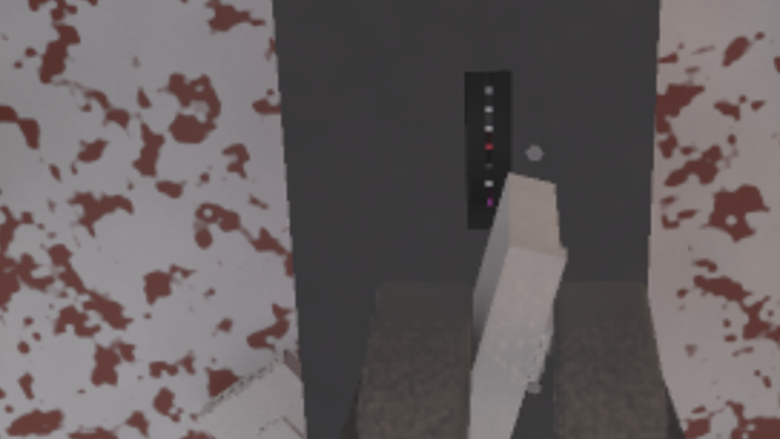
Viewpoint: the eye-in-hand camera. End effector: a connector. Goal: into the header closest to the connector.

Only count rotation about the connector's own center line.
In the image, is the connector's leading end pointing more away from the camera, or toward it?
away
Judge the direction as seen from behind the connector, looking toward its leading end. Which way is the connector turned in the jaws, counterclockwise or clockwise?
clockwise
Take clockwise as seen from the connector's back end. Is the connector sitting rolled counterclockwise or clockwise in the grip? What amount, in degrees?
15° clockwise
